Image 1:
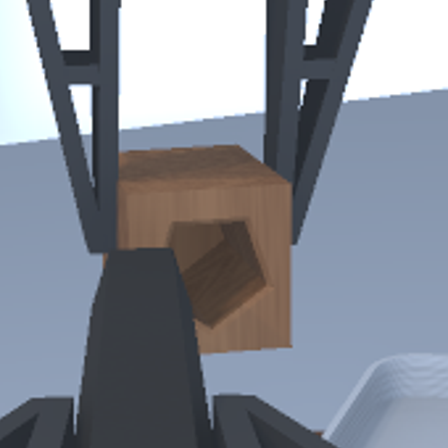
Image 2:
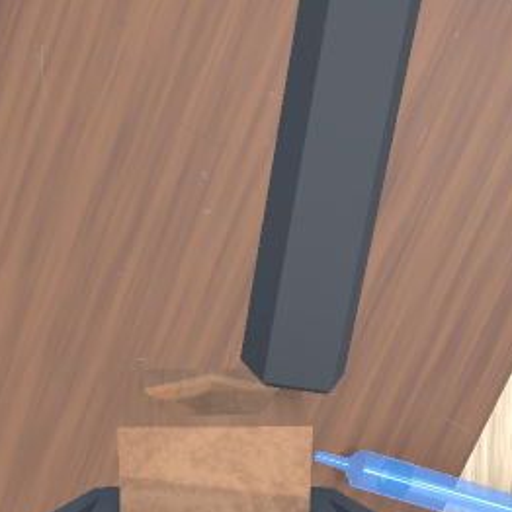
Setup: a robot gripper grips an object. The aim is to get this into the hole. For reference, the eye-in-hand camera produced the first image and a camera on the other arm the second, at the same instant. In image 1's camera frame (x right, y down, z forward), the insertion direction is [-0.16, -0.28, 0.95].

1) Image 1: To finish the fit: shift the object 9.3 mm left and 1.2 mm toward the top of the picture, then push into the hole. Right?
No. That move goes the wrong way. Swing the object's rear end 8.2° right, pivoting on its tip. Shift the object 9.3 mm right and 1.2 mm toward the top of the picture. Then slide it straight in.
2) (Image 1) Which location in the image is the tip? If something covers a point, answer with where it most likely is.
[141, 289]
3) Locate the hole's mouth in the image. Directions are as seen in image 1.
[211, 272]
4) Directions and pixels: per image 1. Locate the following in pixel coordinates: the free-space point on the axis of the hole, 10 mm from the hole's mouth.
[227, 293]
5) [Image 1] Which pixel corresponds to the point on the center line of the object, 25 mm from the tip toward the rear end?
[142, 342]
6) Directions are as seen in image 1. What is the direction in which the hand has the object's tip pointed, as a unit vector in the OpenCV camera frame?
[-0.01, -0.26, 0.97]
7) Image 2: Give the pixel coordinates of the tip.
[292, 376]
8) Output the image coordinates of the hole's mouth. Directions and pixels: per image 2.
[212, 395]
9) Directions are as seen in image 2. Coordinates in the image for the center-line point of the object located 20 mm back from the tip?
[324, 204]
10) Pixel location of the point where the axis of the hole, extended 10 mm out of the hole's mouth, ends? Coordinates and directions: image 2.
[212, 311]
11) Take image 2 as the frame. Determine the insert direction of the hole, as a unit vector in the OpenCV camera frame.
[0.00, 0.94, 0.35]
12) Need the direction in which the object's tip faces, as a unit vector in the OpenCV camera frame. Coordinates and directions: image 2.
[-0.14, 0.91, 0.38]
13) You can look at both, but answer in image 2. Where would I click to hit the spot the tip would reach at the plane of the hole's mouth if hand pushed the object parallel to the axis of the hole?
[292, 392]
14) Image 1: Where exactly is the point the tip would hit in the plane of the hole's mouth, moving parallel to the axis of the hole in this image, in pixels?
[139, 285]
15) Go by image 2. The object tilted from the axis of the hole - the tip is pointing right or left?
left
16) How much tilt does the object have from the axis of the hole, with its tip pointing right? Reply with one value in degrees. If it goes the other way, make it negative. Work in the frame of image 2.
-8.2
